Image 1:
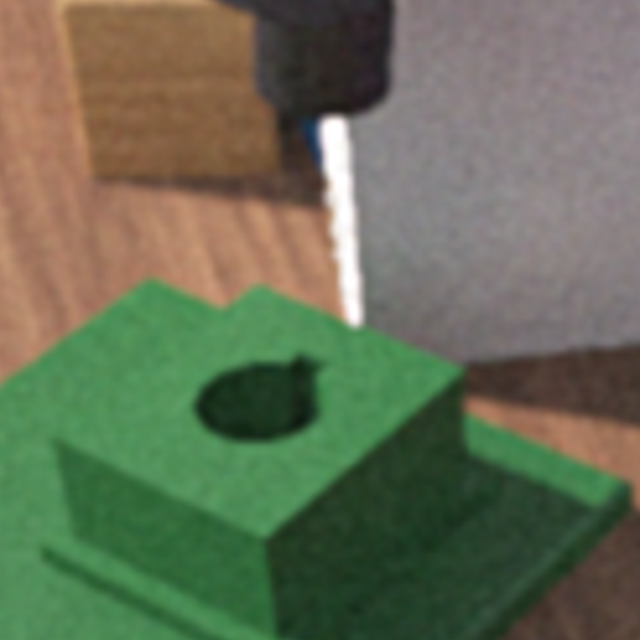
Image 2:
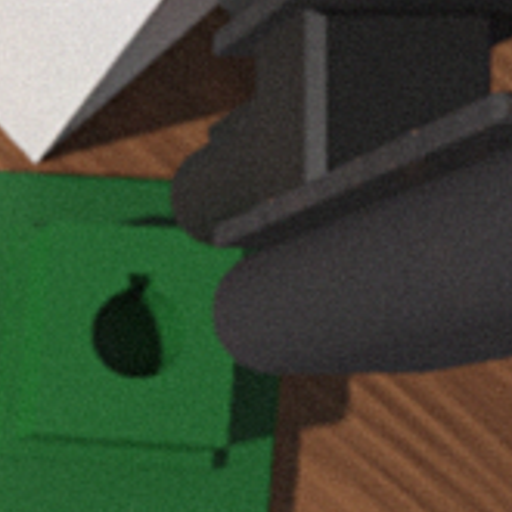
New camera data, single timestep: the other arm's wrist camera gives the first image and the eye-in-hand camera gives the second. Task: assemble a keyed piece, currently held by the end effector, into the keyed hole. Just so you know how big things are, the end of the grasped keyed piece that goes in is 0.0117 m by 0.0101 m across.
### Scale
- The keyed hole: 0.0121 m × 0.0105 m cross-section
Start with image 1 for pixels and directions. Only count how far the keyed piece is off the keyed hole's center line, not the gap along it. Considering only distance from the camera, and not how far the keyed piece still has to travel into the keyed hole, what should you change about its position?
Move it closer to the camera

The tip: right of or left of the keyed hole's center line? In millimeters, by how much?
7 mm right

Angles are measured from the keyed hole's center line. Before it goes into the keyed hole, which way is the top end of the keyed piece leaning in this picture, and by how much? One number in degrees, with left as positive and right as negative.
-5°

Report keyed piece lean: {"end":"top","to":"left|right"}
{"end":"top","to":"right"}

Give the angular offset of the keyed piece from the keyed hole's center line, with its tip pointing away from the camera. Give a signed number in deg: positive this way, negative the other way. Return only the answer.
+5

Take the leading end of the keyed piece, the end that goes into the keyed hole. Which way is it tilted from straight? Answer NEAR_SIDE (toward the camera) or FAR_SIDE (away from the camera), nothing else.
FAR_SIDE

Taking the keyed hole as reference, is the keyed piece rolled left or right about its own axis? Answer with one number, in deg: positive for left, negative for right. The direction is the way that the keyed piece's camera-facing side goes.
-5

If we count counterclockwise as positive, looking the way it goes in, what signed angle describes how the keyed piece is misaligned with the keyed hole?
5°
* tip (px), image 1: (322, 80)
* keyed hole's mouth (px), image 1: (260, 401)
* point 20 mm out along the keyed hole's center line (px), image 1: (232, 176)
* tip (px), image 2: (221, 195)
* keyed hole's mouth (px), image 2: (138, 333)
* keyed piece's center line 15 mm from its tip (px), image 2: (304, 151)
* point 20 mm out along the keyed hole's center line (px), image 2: (197, 301)
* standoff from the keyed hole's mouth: 23 mm
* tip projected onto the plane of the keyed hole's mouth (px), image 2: (150, 247)
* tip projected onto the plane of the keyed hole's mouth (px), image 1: (344, 341)

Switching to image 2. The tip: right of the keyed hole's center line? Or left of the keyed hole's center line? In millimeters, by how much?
1 mm right

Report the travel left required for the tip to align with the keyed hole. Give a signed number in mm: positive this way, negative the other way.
+1
